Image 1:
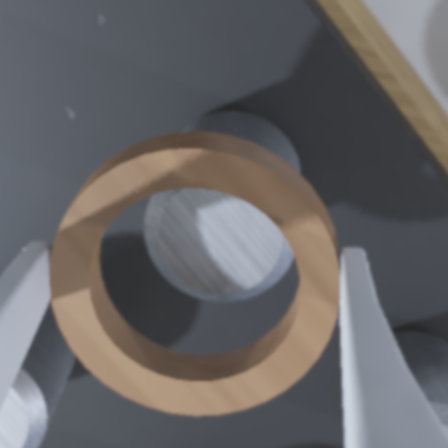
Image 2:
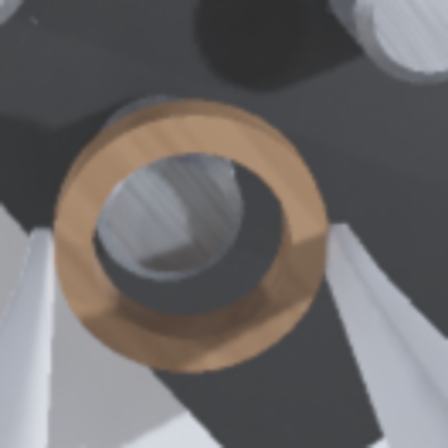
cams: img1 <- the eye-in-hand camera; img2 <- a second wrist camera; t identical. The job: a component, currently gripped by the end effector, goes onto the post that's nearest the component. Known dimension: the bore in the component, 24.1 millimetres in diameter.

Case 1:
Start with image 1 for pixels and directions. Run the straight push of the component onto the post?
Yes. It's lined up and straight, so guide it straight on.
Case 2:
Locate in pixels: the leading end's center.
(200, 264)
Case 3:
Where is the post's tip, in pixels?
(220, 237)
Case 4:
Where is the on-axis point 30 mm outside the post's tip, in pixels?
(198, 342)
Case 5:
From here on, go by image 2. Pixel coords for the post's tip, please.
(169, 217)
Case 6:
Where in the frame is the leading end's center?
(187, 227)
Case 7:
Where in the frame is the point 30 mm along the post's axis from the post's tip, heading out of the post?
(185, 315)
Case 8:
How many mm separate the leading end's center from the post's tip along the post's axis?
6.6 mm
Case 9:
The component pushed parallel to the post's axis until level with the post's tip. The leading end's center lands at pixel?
(184, 209)
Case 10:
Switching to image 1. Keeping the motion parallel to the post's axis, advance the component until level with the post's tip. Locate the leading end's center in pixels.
(205, 244)
